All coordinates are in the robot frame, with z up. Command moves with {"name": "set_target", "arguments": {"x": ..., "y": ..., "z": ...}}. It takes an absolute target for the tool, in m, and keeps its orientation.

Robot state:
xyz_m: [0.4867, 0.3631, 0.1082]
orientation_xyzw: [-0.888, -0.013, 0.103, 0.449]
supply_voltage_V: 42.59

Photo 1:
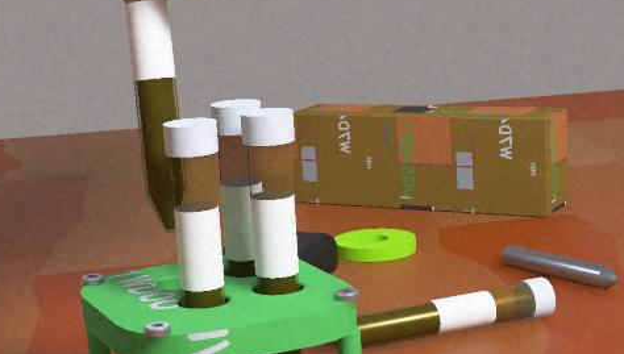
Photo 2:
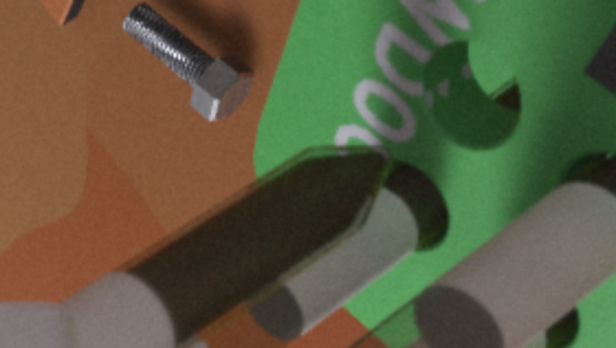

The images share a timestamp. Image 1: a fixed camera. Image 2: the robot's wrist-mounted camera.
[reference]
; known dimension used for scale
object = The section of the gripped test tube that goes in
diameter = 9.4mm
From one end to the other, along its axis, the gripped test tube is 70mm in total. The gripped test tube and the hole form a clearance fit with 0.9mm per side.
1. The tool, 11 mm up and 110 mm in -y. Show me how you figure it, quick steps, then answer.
Now at [0.4867, 0.3631, 0.1082]
Move by [0.0000, -0.1100, 0.0110]
x: 0.4867 + 0.0000 = 0.4867
y: 0.3631 - 0.1100 = 0.2531
z: 0.1082 + 0.0110 = 0.1192
Final answer: {"name": "set_target", "arguments": {"x": 0.4867, "y": 0.2531, "z": 0.1192}}
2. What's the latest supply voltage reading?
42.59 V
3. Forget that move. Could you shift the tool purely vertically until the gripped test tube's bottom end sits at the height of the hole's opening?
{"name": "set_target", "arguments": {"x": 0.4867, "y": 0.3631, "z": 0.0964}}
